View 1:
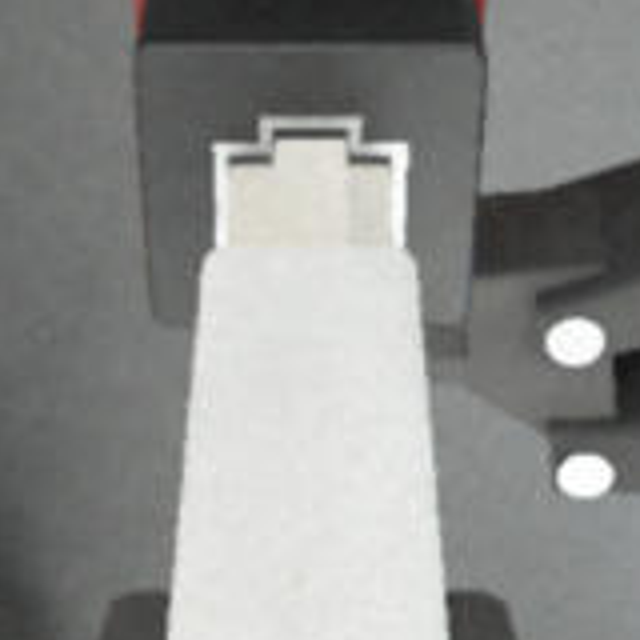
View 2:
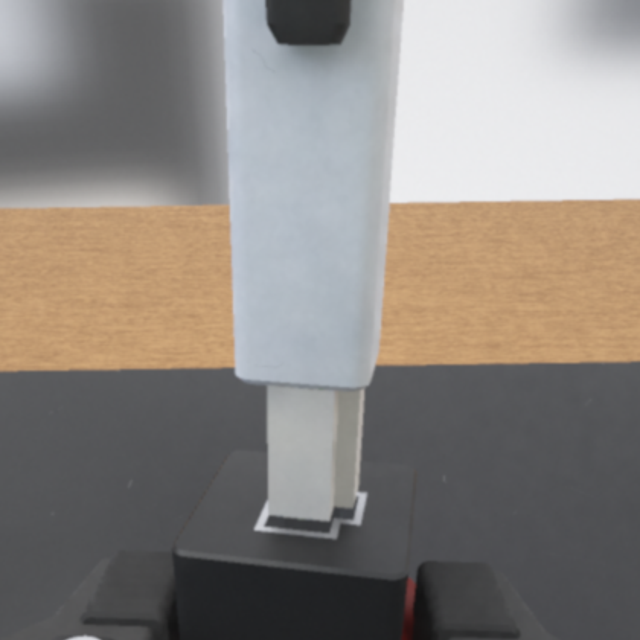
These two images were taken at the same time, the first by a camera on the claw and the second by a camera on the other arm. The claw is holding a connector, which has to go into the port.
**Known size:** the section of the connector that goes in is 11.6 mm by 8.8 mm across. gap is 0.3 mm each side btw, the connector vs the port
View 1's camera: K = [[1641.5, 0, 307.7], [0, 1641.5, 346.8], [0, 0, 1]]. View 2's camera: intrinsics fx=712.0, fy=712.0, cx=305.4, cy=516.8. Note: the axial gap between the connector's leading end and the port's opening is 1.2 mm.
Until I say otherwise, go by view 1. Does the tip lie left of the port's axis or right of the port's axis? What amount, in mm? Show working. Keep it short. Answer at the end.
Tip at (310, 202), port at (310, 196)
Gap along the axis ≈ 1.2 mm
Pushed straight in, it lands at (310, 193)
Its miss has a component of 0.1 px left
Scale that way ≈ 13.46 px/mm
Offset = 0.1 / 13.46 = 0.0 mm
Answer: 0.0 mm

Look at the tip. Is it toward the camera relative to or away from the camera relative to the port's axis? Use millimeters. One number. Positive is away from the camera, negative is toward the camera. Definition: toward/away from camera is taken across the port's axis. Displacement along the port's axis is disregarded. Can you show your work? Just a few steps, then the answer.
View 1: tip at (310, 202), port at (310, 196)
View 2: tip at (307, 494), port at (306, 503)
Let g be the gap along the axis, d the offset away from view 1's camera, and s the offset to the right in view 1
s ≈ 0.0 mm
In view 1 it looks 0.5 mm out along the axis: 0.53 g + 0.85 d = 0.5
In view 2 it looks 1.0 mm out along the axis: 0.87 g + 0.08 d - 0.49 s = 1.0
Solving: g = 1.2 mm, d = -0.1 mm
Answer: -0.1

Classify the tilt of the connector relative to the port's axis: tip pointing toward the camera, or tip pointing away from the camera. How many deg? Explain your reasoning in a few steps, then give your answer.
If it were straight, the connector would be seen about 32° from end-on
It's seen about 32° from end-on
Its rear end leans 32 - 32 = 0°
Answer: 0°

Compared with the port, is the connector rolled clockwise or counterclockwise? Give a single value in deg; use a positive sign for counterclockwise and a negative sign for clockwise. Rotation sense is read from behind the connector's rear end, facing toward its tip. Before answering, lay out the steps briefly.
Across its tip, its midline runs from (231, 202) to (388, 202)
Matched to the port, that would run from (231, 202) to (388, 202)
So it's rolled about 0°
Answer: 0

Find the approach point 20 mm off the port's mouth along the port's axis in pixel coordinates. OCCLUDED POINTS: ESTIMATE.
(310, 360)

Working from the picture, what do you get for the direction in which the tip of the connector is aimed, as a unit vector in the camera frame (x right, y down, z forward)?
[0.00, -0.61, 0.80]

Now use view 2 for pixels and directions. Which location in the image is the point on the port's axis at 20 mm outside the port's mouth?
(309, 329)

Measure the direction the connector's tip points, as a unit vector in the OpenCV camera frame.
[-0.02, 0.86, 0.51]

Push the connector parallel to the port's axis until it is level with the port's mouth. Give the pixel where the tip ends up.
(307, 503)
